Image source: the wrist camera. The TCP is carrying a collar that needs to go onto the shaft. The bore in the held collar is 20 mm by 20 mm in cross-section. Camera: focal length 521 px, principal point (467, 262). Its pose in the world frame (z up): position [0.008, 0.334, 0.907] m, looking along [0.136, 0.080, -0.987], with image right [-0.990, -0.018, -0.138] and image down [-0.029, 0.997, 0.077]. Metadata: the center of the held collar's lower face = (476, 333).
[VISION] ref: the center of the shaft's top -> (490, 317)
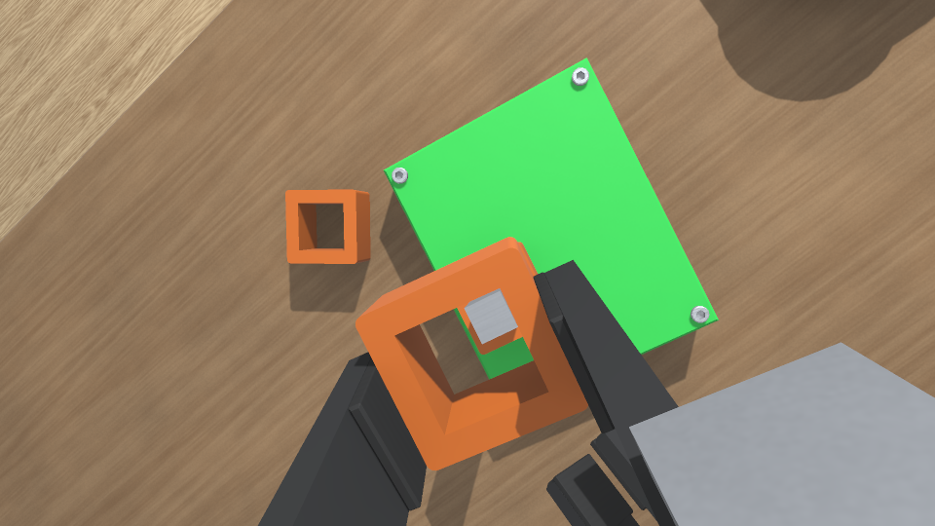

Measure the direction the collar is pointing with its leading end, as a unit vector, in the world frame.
[0.07, -0.07, -0.99]
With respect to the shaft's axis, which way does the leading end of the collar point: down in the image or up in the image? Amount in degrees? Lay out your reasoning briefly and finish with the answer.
Leading end at (476, 333)
10 mm back along its center line: (474, 348)
If it were straight, that would be at (470, 344)
The difference has a component of 4.0 px down in the image
At about 5.25 px/mm, that's 4.0 / 5.25 = 0.8 mm
Its rear end leans asin(0.8 / 10) = 5° that way, so its leading end points up in the image
Final answer: Up, 5°
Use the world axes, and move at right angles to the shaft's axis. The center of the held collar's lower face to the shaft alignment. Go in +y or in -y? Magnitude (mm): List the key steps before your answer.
Move right ≈ -1.3 mm, along [-1.00, -0.02, 0.00]
Move down in the image ≈ 5.0 mm, along [-0.02, 1.00, 0.00]
y: -1.3 × -0.02 + 5.0 × 1.0 = 5.0 mm
Final answer: +y, 5.0 mm
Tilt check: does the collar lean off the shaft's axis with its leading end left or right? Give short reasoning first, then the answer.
Leading end at (476, 333)
10 mm back along its center line: (474, 348)
If it were straight, that would be at (470, 344)
The difference has a component of 3.7 px right
At about 5.29 px/mm, that's 3.7 / 5.29 = 0.7 mm
Its rear end leans asin(0.7 / 10) = 4° that way, so its leading end points left
Final answer: Left
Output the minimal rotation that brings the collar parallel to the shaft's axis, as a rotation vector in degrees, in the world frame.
[4, 4, 0]
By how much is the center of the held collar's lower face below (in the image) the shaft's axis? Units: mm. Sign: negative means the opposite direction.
-5.0
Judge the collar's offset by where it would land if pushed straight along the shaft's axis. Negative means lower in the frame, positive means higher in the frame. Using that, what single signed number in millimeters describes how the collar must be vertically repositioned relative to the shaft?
-5.0 mm
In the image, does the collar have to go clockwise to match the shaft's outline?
No.
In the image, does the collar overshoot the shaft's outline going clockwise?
Yes.
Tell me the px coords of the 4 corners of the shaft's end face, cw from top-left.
(464, 308), (499, 290), (518, 327), (482, 344)
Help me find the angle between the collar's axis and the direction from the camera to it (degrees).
17°
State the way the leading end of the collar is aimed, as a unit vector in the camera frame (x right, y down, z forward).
[0.07, -0.15, 0.99]
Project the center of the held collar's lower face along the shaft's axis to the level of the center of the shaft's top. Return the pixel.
(495, 300)
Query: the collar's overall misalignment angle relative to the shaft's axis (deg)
6°
